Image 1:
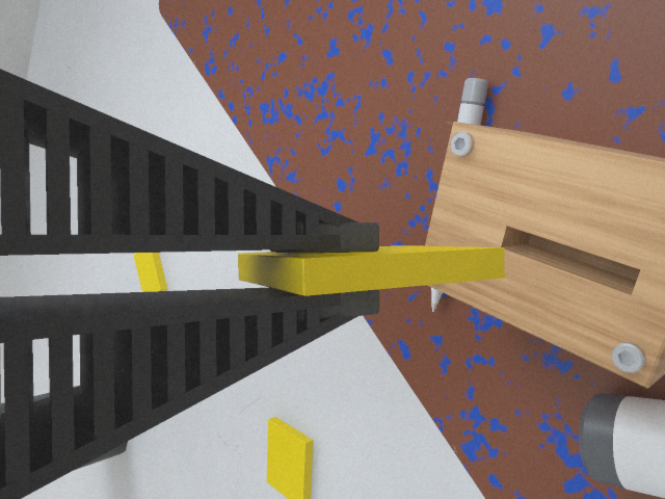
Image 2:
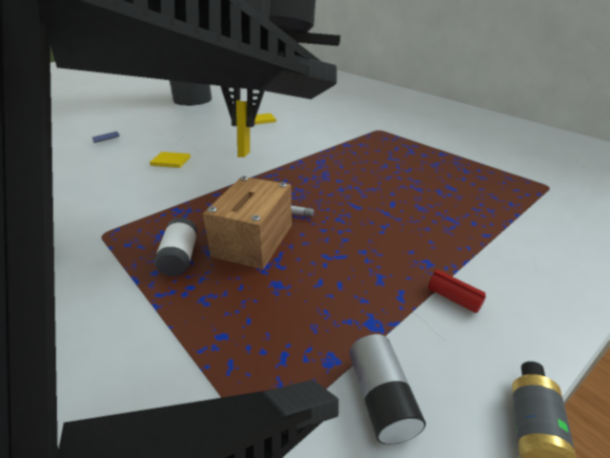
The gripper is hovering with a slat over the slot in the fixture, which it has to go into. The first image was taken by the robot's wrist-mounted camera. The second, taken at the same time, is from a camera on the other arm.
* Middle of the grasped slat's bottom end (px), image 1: [446, 259]
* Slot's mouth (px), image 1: [564, 257]
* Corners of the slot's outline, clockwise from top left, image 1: [506, 225], [640, 269], [631, 295], [500, 247]
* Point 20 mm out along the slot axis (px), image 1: [525, 266]
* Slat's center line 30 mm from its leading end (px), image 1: [315, 267]
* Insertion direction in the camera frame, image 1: [0.72, -0.09, 0.68]
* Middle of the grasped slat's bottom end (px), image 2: [244, 154]
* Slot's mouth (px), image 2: [243, 201]
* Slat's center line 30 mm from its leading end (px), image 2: [243, 114]
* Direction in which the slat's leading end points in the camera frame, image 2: [-0.04, 0.95, 0.32]
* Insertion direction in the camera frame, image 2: [0.00, 0.82, 0.58]
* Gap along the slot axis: 38 mm
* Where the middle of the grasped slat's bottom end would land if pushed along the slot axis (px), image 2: [248, 196]
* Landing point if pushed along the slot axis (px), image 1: [530, 245]

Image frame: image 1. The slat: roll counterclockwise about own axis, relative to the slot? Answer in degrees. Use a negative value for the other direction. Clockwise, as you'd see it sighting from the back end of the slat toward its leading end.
19

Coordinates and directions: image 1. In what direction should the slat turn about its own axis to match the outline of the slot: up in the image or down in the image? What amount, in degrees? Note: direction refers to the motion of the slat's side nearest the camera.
Down, 19°

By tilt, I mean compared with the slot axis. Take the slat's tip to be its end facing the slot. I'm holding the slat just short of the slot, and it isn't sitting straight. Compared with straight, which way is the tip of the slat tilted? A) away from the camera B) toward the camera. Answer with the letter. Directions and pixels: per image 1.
B

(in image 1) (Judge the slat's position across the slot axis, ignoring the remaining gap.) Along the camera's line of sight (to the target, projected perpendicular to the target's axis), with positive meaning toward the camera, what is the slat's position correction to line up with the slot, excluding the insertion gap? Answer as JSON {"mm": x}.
{"mm": 8}

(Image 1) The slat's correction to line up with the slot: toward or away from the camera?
Toward

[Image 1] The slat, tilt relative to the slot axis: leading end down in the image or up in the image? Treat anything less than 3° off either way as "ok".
Down

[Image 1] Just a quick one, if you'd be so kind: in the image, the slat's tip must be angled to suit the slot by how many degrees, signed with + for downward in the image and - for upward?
-5°

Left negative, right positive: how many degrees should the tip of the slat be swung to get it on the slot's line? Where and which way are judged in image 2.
5°

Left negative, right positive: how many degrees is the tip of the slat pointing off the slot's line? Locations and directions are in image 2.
-5°
